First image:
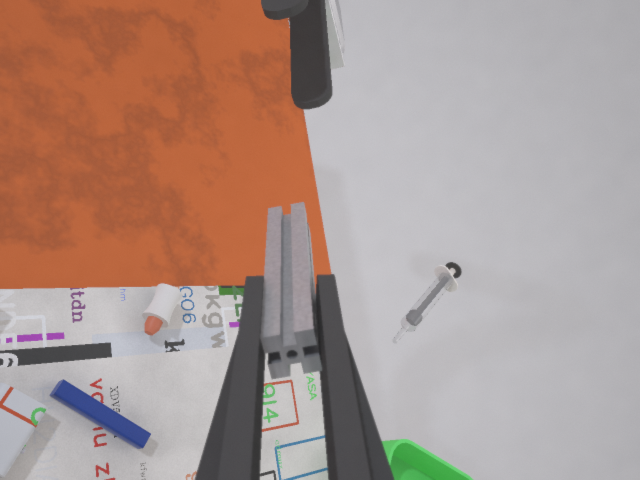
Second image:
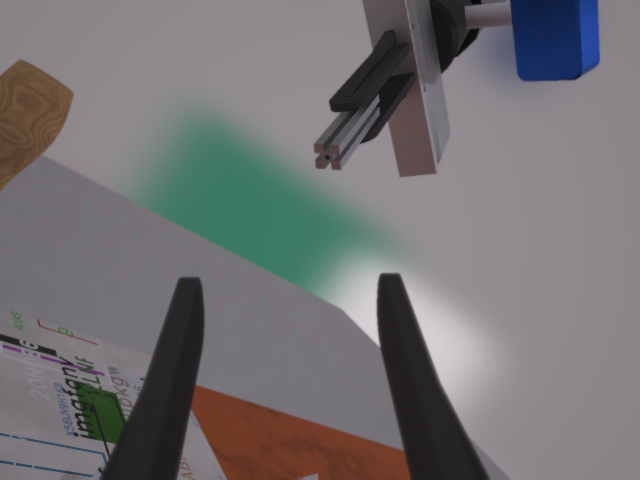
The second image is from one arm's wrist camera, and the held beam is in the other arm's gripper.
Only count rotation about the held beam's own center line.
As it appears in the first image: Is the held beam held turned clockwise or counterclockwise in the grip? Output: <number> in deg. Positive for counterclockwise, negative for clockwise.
+10
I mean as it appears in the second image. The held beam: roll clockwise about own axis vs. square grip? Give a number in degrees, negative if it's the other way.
+10
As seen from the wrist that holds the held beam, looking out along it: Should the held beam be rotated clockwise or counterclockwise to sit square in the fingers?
clockwise
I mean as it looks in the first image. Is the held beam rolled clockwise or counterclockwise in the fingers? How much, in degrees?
counterclockwise, 10 deg
